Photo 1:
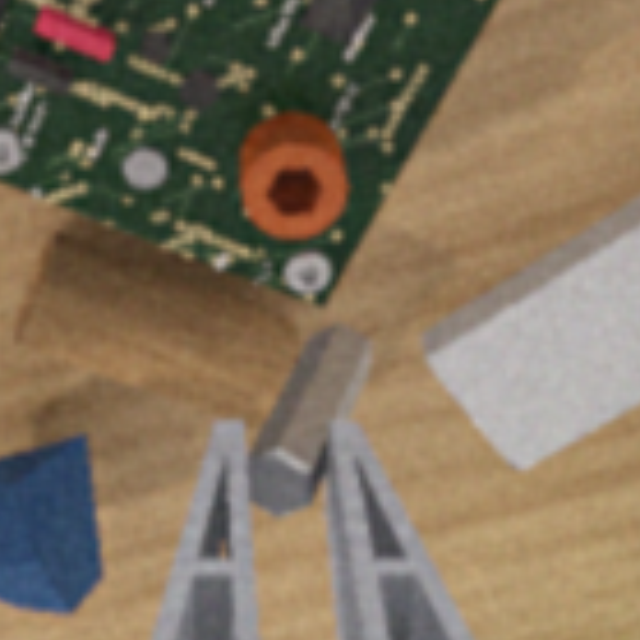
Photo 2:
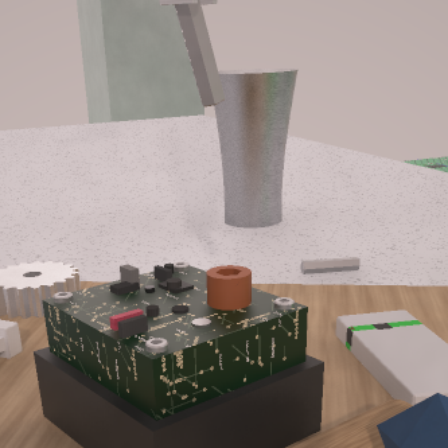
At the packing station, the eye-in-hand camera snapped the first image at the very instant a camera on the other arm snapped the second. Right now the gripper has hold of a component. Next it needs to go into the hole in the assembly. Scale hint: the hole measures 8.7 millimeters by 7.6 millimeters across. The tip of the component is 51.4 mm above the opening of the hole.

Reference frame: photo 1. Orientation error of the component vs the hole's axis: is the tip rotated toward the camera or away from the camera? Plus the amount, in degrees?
11° away

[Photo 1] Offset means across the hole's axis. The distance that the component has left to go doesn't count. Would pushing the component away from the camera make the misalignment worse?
No

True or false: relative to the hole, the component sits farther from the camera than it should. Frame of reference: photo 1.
False

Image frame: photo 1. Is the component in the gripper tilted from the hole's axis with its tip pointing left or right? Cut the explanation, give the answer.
right

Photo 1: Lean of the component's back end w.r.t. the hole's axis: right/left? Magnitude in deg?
14° left

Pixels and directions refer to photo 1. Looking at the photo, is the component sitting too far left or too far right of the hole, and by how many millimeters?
Too far right, 3.0 mm

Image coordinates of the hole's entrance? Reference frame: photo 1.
(294, 191)

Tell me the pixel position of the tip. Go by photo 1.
(340, 351)

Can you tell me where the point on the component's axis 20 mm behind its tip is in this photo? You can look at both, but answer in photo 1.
(305, 425)

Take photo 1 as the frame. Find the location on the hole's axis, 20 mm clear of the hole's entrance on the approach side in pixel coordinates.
(303, 259)

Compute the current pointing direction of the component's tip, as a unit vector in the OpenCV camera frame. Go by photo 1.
[0.28, -0.45, 0.85]

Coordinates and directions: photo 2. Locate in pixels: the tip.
(213, 102)

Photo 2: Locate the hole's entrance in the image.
(228, 271)

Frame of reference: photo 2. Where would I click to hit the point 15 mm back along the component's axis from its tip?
(199, 49)

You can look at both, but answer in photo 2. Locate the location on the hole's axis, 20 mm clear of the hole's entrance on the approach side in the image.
(227, 210)

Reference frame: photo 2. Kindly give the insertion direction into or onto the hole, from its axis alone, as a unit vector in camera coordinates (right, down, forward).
[0.04, 0.88, 0.47]

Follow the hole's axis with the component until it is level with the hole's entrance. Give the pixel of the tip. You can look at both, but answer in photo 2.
(217, 268)

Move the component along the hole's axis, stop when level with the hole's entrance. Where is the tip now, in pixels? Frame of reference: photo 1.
(311, 158)

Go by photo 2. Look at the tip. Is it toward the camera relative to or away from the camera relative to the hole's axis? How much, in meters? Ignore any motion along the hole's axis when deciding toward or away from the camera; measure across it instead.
0.0043 m away

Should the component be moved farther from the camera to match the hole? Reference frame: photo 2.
No

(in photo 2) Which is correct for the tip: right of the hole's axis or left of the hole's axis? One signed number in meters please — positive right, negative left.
-0.0036

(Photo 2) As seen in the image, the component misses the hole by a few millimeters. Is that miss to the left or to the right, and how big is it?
To the left, 3.6 mm
